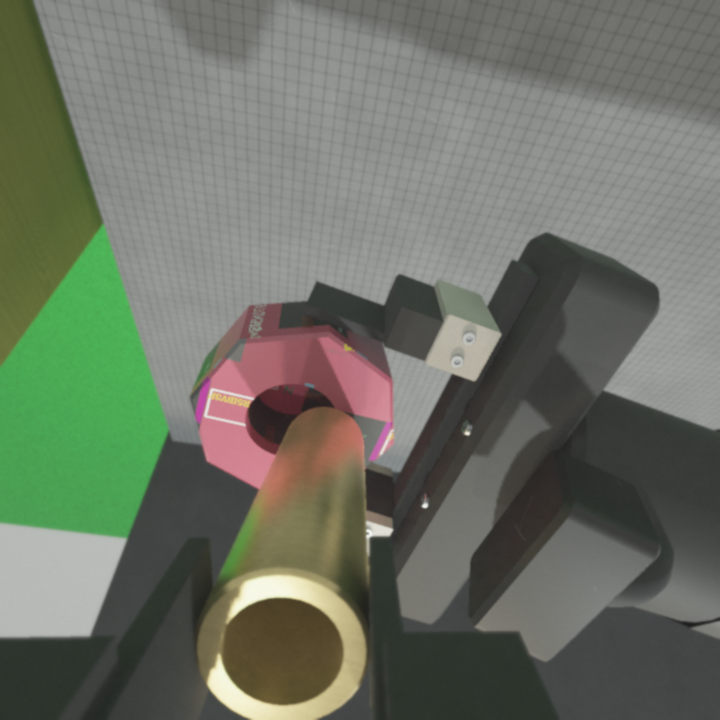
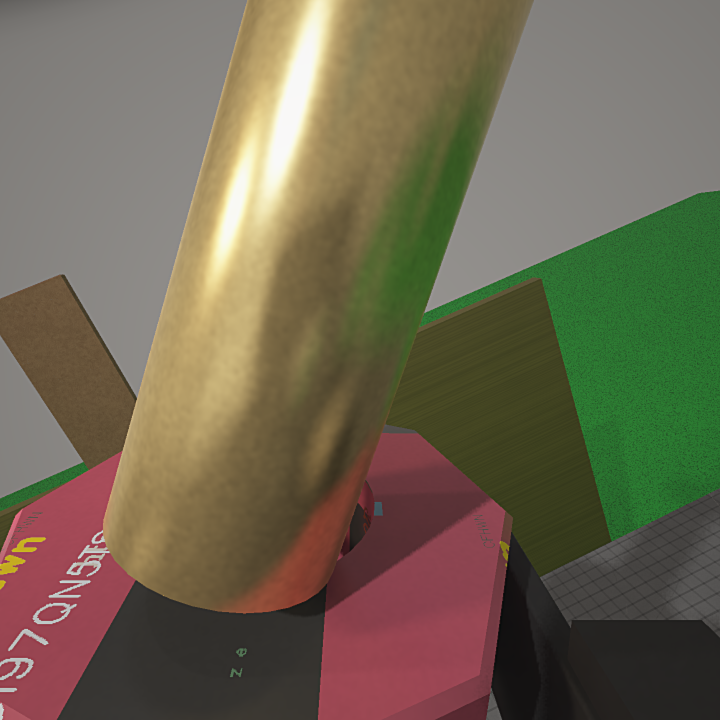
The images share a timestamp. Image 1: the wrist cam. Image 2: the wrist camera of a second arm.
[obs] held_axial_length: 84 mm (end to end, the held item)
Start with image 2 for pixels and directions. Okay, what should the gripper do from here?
Swing the held item's back end 20° left and 7° to the near side, pivoting on its leading end. Move the held item 5.2 mm right and 10.5 mm to the far side. Then slide it straight in.
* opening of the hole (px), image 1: [291, 422]
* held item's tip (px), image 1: [324, 445]
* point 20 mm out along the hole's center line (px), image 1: [289, 466]
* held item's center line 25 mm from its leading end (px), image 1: [317, 478]
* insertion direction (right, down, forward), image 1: [-0.09, -0.50, 0.86]
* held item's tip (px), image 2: [227, 530]
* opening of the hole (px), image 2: [268, 502]
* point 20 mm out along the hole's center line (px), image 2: [261, 367]
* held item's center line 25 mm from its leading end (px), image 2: [294, 319]
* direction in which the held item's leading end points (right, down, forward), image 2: [-0.32, 0.94, 0.13]
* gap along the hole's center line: 4.7 mm
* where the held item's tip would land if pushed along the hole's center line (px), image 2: [231, 563]
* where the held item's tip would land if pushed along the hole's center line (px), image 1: [323, 435]

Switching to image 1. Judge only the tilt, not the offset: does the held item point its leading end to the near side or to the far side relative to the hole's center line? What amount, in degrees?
20° to the far side

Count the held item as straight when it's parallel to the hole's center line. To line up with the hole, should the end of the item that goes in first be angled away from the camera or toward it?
toward

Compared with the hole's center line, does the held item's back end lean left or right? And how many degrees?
6° left

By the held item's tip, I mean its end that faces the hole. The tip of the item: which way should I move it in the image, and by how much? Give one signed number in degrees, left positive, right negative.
6°

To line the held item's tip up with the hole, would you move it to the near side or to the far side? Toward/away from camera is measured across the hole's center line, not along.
near side

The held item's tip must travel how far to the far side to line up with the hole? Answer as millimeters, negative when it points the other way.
-5.5
